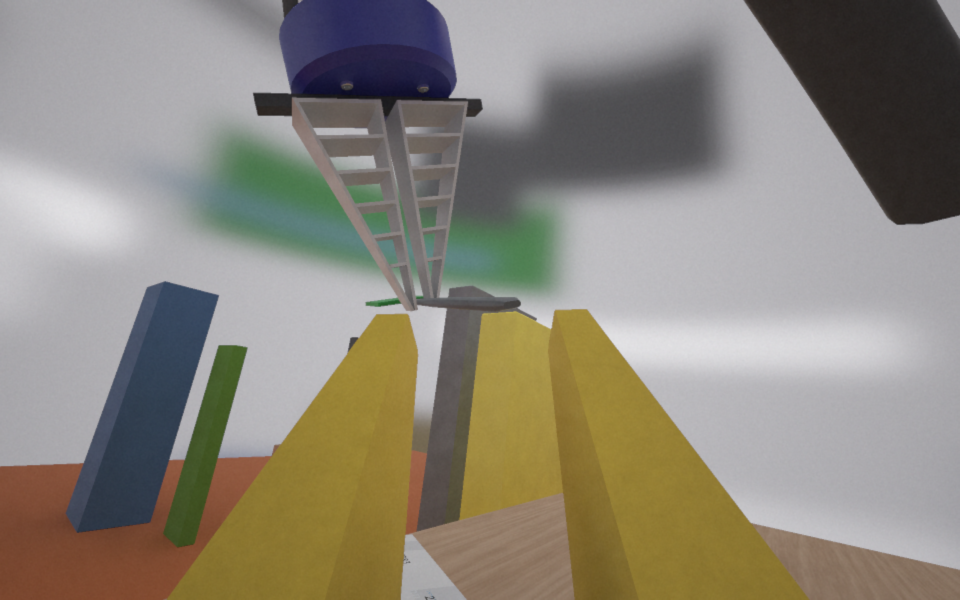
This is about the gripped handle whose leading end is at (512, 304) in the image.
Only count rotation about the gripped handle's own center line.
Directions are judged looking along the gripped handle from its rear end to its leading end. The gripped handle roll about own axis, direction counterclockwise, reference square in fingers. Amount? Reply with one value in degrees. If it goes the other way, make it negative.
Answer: 4.3
